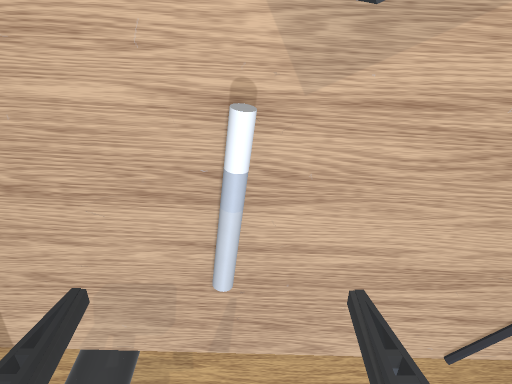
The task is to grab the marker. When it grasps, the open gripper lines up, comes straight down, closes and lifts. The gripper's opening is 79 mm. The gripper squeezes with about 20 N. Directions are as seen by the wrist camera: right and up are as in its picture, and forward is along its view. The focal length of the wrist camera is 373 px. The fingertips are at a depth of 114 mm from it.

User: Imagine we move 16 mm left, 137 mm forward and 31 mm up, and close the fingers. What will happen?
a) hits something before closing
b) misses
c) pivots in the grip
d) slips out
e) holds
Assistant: e

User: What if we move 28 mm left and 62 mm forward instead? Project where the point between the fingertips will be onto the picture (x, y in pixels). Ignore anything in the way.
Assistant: (173, 258)

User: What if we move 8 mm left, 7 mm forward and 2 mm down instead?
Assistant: (196, 297)
